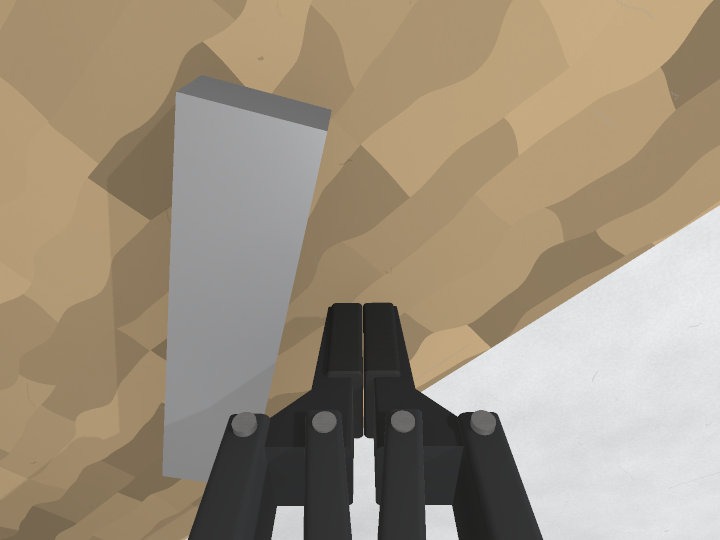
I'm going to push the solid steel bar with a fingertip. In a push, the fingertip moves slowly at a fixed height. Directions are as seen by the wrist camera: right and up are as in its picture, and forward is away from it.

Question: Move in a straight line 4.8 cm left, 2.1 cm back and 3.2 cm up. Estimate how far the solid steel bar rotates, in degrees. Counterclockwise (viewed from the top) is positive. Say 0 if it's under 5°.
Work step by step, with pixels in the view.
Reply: The push goes from (362, 335) to (154, 209).
In the view, it goes mostly left.
The center of mass is at (230, 329).
The push's line passes above the center of mass.
Pushing left, above the center of mass, turns it counterclockwise.
Answer: 35
